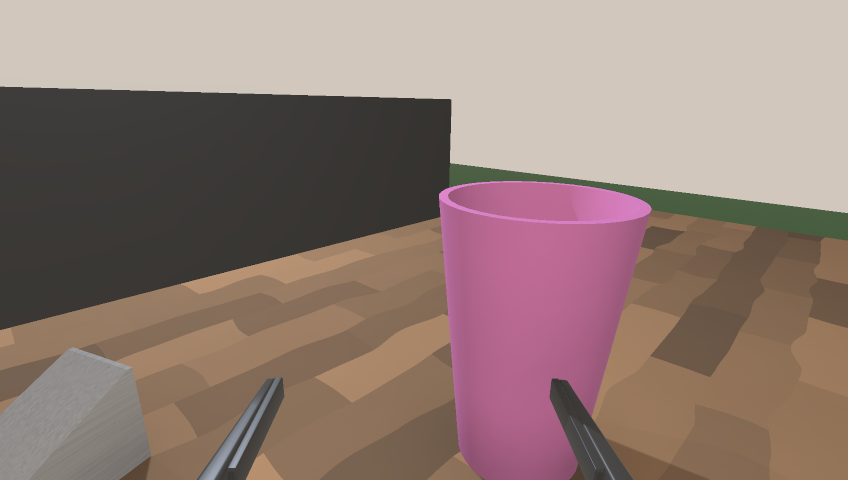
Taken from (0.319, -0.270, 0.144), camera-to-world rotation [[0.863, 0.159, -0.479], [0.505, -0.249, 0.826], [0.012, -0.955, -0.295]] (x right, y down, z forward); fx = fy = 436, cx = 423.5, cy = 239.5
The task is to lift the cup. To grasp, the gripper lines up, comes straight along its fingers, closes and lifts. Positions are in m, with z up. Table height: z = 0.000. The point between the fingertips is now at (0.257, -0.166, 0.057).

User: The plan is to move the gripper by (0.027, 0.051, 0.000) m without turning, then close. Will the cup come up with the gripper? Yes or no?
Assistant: Yes
